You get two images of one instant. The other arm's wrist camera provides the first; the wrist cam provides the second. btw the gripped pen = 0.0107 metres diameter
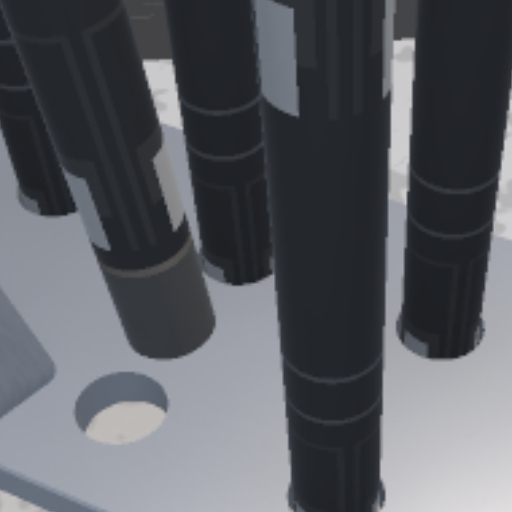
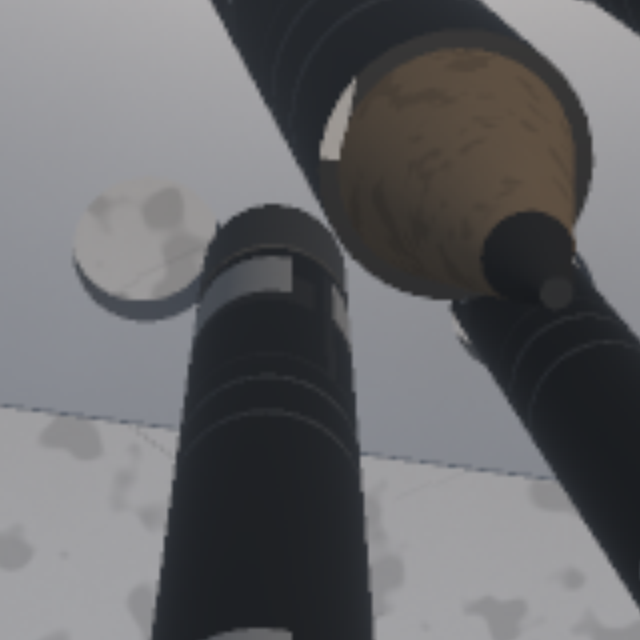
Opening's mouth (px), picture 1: (121, 407)
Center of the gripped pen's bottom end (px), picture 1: (173, 333)
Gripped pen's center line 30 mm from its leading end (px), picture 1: (97, 105)
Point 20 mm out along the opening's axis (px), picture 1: (90, 295)
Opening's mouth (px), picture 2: (148, 249)
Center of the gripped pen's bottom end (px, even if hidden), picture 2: (273, 270)
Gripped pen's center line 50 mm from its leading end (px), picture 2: (267, 497)
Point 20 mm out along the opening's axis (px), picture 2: (166, 322)
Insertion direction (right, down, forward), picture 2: [-0.09, -0.29, 0.95]
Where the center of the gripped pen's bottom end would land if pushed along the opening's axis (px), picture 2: (253, 222)
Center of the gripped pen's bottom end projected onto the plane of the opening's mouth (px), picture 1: (188, 409)
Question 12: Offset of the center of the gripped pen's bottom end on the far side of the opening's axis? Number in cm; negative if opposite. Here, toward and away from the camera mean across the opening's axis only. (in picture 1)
-0.3
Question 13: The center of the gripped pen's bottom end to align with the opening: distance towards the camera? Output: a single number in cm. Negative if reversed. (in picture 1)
-0.3
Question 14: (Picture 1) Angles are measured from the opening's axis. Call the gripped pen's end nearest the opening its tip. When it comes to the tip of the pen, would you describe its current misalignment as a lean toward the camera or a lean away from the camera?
Toward
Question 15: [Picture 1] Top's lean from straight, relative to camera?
5° away from the camera.
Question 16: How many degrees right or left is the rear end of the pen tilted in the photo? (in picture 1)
5° left.
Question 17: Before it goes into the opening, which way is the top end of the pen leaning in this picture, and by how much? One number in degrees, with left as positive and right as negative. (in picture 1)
5°
